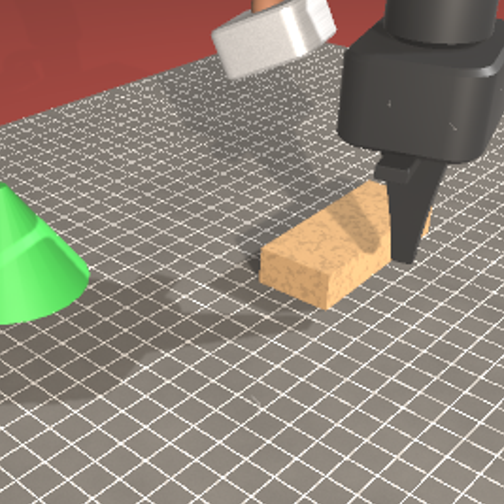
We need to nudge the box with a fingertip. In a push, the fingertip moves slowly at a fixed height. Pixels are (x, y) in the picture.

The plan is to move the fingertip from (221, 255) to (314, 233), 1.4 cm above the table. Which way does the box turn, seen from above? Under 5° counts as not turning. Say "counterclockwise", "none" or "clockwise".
counterclockwise
